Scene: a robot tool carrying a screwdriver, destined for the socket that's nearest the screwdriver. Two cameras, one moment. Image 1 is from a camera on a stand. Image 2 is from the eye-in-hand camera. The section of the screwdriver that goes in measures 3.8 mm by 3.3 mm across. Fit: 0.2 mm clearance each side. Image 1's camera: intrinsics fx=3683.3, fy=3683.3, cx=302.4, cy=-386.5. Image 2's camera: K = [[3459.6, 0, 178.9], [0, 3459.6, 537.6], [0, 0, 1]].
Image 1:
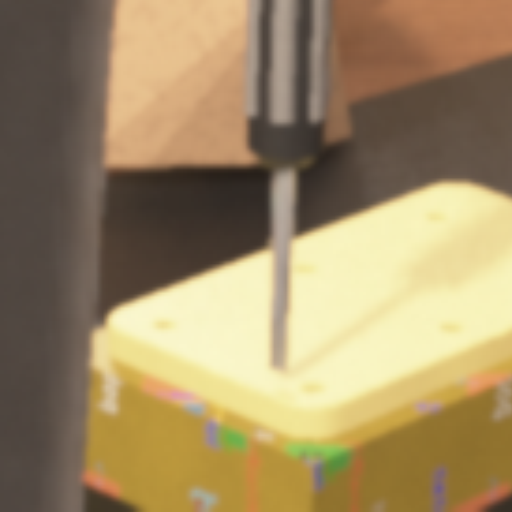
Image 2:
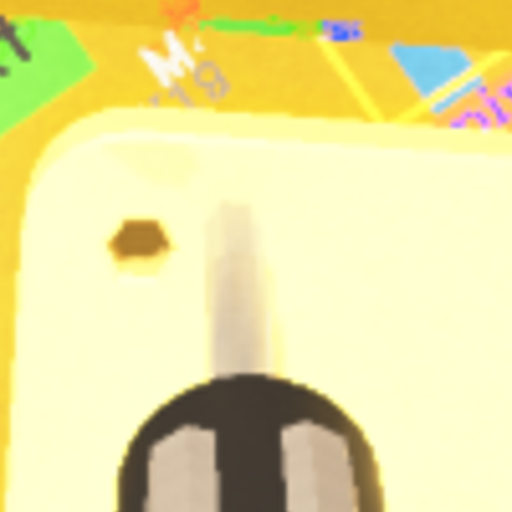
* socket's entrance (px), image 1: (312, 387)
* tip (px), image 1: (278, 368)
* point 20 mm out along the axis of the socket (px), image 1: (314, 283)
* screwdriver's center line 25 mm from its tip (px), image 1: (282, 237)
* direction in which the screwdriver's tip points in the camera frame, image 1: [-0.03, 0.98, 0.19]
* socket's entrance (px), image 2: (139, 250)
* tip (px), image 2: (232, 224)
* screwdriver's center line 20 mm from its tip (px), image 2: (239, 341)
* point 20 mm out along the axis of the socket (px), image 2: (137, 356)
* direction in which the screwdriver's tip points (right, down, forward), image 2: [-0.01, -0.42, 0.91]
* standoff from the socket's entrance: 3 mm
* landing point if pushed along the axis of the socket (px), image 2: (232, 211)
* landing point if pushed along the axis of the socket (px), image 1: (278, 382)
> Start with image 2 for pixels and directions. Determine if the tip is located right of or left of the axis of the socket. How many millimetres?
right, 6 mm
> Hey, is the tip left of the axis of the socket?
no
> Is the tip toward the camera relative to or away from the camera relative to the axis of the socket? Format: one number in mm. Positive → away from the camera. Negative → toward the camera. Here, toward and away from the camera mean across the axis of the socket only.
-3
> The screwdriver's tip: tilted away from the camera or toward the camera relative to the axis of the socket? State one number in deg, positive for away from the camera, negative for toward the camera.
-2
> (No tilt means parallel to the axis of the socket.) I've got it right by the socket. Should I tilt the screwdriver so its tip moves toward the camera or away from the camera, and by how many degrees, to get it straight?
Tip away from the camera, 2°
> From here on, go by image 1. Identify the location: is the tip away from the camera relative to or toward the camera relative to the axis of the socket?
away
